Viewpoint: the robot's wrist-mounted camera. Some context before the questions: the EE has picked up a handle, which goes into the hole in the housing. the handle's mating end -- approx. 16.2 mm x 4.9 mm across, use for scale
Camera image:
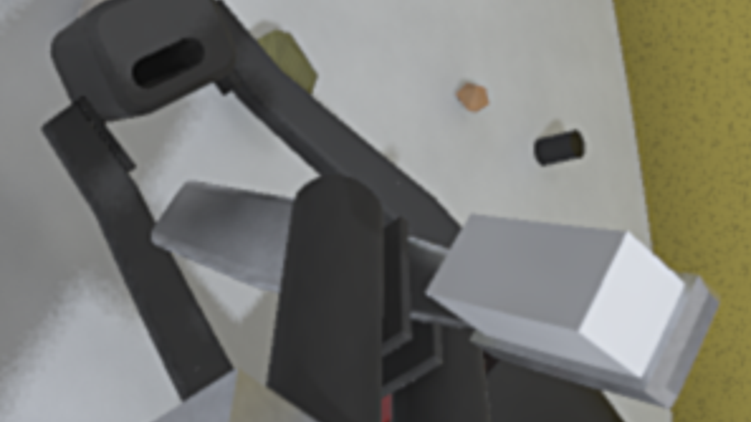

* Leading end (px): (171, 211)
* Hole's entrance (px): (168, 62)
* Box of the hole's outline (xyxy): [131, 37, 204, 88]
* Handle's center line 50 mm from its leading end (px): (262, 238)
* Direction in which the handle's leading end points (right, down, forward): [-0.52, 0.08, 0.85]
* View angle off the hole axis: 19°
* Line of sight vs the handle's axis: 18°
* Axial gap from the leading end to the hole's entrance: 3 mm
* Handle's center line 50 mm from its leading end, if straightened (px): (266, 224)
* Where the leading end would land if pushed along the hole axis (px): (166, 211)

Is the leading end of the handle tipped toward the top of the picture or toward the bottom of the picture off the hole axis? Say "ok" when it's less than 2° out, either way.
Up

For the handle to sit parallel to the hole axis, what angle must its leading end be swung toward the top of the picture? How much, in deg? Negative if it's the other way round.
-3

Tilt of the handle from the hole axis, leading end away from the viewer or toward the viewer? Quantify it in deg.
Away, 1°

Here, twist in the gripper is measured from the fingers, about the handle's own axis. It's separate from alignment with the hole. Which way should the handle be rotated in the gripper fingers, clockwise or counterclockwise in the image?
Clockwise

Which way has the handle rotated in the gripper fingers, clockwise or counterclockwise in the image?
Counterclockwise

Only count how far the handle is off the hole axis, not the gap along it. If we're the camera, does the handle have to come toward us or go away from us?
away from us

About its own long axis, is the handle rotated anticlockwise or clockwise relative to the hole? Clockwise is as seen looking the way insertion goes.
Anticlockwise

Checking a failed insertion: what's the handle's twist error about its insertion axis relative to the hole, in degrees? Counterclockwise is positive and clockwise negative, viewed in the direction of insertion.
28°

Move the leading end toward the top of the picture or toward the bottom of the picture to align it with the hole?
Up

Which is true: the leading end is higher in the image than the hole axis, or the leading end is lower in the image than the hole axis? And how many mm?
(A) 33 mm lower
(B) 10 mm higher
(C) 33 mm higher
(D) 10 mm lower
A
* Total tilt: 3°
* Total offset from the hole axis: 33 mm
